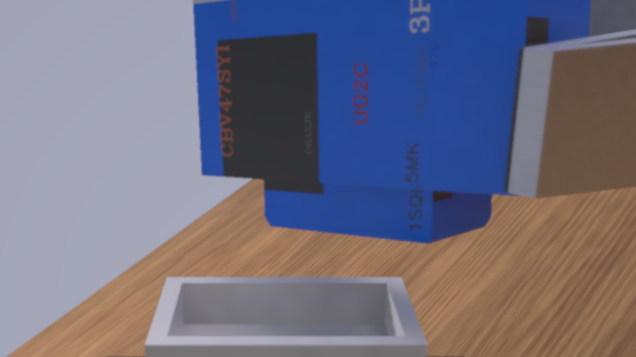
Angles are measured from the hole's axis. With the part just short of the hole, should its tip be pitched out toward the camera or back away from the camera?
Back away from the camera

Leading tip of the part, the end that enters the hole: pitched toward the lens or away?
Toward the lens

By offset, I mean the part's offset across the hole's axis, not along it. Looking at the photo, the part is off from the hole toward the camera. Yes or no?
No

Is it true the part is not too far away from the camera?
No

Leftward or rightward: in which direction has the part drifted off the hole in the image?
Rightward

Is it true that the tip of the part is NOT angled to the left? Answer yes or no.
yes

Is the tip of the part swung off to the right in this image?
Yes.
